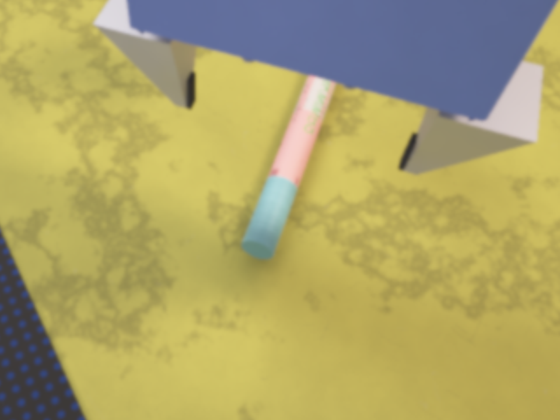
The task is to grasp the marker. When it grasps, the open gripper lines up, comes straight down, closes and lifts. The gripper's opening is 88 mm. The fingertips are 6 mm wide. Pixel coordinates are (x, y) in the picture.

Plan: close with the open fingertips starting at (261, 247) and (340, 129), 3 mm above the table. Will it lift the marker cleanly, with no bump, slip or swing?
No.
